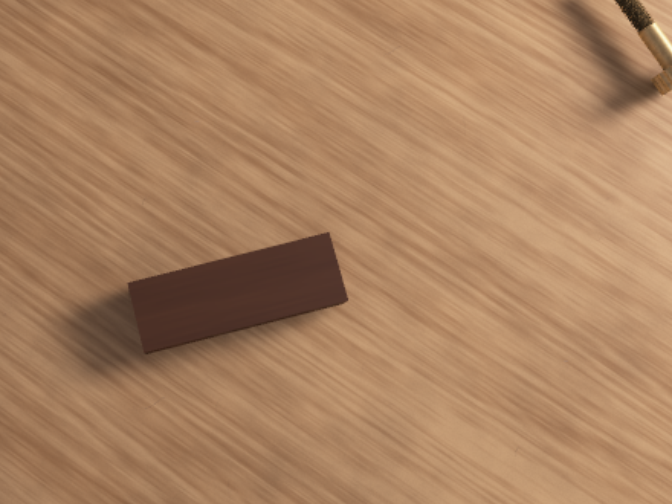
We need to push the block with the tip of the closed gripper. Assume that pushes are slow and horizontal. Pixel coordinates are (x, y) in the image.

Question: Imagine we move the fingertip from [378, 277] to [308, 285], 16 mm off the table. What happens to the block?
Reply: It slides along with almost no turn.
